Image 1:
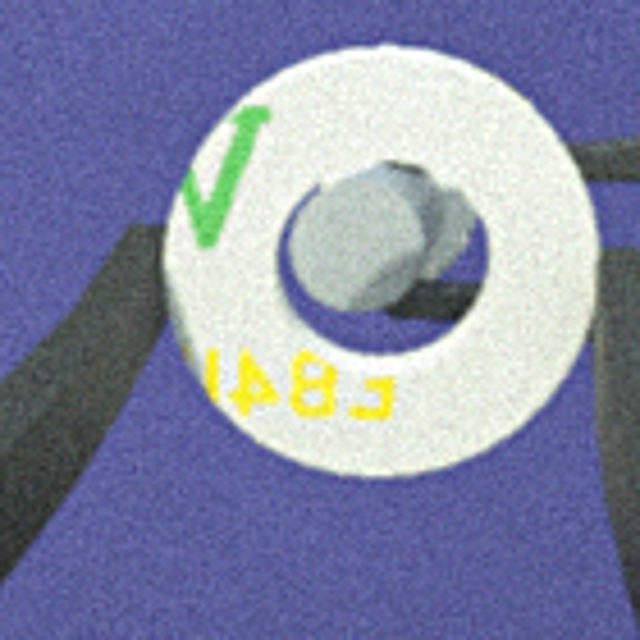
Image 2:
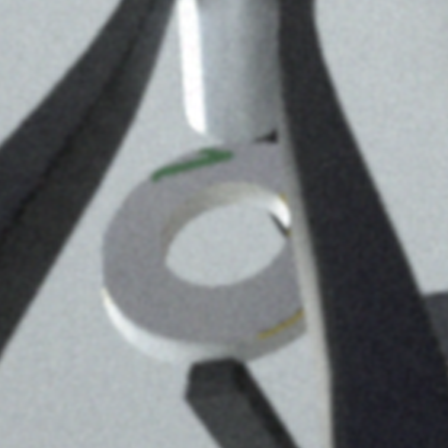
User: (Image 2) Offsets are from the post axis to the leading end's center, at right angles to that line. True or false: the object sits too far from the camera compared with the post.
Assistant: False
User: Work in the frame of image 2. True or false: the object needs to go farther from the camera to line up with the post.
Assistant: True
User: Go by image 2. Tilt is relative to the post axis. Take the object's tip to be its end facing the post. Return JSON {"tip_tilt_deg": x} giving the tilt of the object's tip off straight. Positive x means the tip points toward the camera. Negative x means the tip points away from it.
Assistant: {"tip_tilt_deg": -8}
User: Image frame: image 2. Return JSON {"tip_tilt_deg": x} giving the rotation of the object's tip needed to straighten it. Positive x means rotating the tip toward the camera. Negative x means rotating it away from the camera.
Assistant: {"tip_tilt_deg": 8}
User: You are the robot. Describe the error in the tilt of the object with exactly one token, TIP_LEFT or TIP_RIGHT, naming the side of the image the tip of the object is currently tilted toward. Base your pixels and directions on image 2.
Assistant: TIP_LEFT
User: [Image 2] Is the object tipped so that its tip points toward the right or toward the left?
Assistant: Its tip points toward the left.
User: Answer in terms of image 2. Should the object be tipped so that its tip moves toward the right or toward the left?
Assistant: Its tip should move toward the right.
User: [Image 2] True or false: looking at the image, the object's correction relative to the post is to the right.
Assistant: True
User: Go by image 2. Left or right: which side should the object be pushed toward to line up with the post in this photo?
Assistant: right
